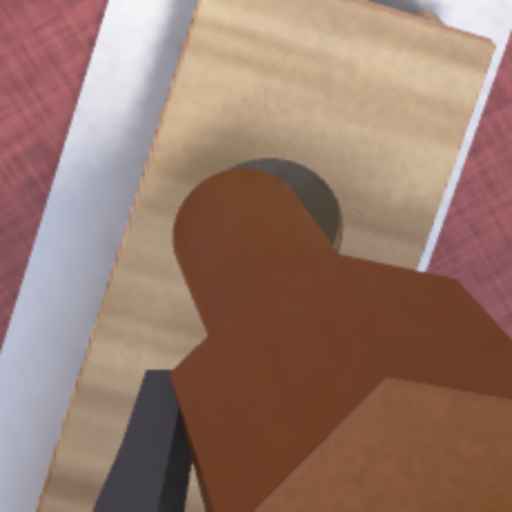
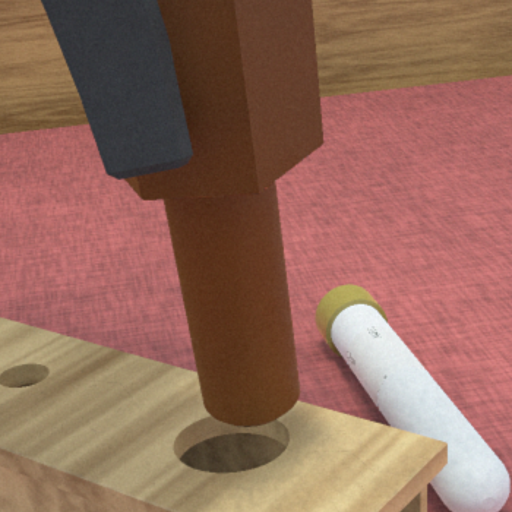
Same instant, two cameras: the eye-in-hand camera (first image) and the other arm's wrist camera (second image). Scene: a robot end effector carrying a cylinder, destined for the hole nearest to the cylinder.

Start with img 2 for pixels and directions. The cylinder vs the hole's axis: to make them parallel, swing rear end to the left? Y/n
No
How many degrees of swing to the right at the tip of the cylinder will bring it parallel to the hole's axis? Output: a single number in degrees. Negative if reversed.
-3
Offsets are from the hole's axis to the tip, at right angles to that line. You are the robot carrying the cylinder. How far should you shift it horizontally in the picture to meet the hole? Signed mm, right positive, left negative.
-5.1 mm
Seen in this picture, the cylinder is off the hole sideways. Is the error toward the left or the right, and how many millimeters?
Toward the right, 5.1 mm
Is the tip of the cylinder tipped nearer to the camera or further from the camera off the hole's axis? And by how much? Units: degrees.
9° further
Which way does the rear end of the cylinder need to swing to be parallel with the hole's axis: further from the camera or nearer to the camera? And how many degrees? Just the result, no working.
9° further
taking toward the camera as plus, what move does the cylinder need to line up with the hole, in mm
+3.3 mm
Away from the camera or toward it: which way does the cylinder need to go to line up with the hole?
toward
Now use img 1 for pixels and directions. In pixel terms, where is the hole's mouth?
(267, 231)
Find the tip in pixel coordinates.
(236, 227)
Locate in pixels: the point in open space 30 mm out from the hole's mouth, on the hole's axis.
(279, 316)
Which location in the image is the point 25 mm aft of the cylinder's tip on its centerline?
(273, 294)
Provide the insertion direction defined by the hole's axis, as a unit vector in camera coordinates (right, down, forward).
[-0.13, -0.19, 0.97]
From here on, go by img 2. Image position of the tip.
(252, 401)
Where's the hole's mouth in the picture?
(231, 441)
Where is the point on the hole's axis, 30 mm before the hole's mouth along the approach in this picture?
(216, 305)
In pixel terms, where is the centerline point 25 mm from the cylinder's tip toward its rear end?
(236, 297)
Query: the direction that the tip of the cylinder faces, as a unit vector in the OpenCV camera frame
[0.09, 0.75, 0.66]
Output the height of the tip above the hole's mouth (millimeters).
6.7
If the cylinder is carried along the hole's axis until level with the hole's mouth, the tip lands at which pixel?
(255, 430)
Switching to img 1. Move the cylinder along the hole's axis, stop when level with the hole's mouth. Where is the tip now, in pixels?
(235, 211)
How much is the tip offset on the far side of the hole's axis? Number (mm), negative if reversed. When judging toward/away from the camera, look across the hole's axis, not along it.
-4.0
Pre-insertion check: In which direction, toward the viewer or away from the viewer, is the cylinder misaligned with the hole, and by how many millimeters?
Toward the viewer, 4.0 mm
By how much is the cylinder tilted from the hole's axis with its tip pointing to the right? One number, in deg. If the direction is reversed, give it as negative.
-9
